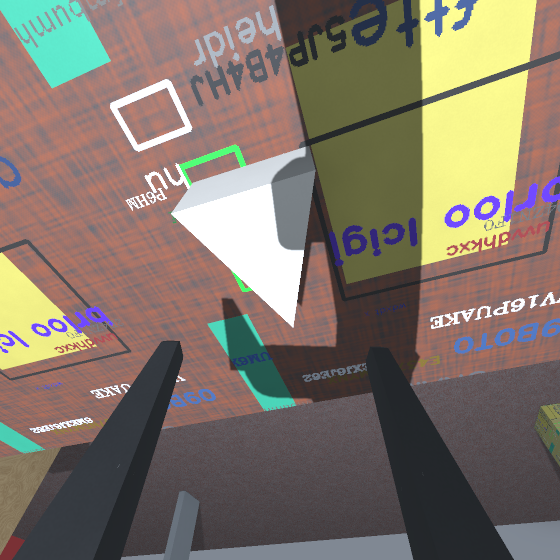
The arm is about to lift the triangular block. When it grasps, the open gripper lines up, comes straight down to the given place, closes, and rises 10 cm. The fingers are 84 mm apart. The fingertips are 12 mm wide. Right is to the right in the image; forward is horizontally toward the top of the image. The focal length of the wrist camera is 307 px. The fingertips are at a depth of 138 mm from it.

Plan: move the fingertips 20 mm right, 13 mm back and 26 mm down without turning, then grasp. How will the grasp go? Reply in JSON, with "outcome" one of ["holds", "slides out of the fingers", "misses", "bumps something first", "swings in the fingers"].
{"outcome": "misses"}

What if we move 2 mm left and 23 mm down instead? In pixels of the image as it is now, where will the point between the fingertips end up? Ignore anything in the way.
(272, 316)

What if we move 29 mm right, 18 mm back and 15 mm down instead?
(331, 352)

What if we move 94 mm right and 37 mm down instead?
(449, 299)

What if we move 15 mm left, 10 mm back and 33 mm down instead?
(250, 316)

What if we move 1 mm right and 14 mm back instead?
(276, 370)

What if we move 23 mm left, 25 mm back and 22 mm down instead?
(234, 349)
